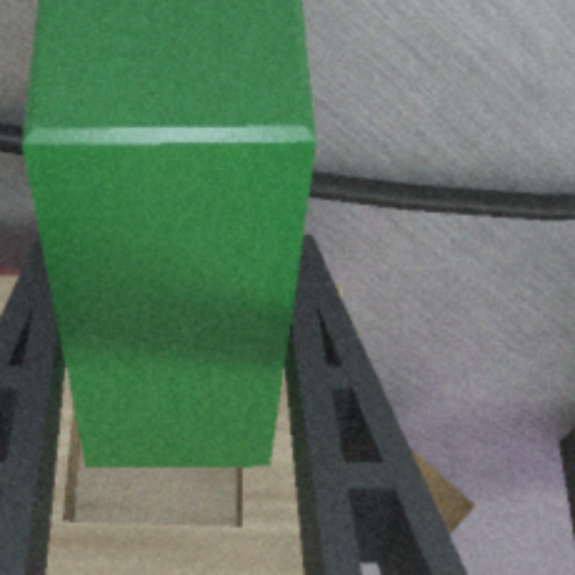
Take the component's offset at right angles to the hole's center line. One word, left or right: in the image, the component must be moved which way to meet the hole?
left
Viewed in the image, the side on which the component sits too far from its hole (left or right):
Right
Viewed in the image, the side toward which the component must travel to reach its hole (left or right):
Left
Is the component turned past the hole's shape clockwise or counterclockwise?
counterclockwise
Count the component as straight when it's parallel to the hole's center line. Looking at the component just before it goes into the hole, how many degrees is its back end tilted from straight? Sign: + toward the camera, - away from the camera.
-4°
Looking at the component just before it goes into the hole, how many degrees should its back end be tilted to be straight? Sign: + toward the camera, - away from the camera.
+4°
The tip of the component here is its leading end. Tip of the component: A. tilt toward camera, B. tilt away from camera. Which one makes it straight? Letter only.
B
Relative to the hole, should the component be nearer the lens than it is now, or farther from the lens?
Nearer
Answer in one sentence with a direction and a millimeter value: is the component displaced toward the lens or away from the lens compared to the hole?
It is displaced 1 mm away from the lens.
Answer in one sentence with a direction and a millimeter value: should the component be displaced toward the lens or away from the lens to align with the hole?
It should be displaced 1 mm toward the lens.
